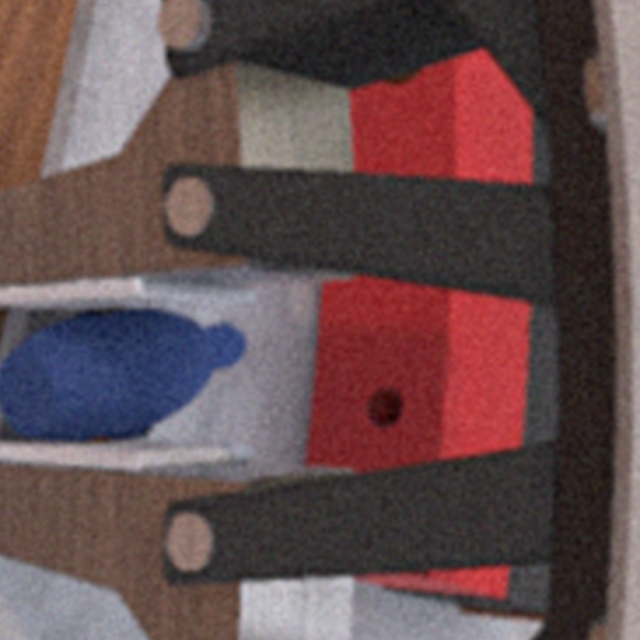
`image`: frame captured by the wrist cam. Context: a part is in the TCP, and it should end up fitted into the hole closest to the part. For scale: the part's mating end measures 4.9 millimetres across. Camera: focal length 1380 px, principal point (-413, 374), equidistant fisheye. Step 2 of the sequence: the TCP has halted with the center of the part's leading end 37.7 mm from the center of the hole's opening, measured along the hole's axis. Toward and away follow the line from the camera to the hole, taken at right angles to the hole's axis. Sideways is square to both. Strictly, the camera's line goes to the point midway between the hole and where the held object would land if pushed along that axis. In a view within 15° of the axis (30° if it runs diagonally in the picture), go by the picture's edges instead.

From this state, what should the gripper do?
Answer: Tilt the part's back end 23 degrees toward the top of the picture, pivoting on its tip. Shift the part 0.6 mm toward the top of the picture and 1.2 mm nearer to the camera. Then push it straight in.
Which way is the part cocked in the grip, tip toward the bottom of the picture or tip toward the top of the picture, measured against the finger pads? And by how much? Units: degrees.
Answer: Up, 9 degrees
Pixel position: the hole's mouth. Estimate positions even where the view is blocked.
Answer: (383, 407)
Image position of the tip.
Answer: (236, 342)
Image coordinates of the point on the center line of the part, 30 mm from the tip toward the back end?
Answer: (40, 389)
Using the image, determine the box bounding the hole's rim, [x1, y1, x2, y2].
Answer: [364, 385, 402, 428]
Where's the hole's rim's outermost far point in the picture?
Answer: (366, 399)
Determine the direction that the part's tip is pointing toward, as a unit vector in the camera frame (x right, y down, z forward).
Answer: [0.90, -0.16, 0.41]
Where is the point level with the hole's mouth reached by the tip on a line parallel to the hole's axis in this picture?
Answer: (374, 407)
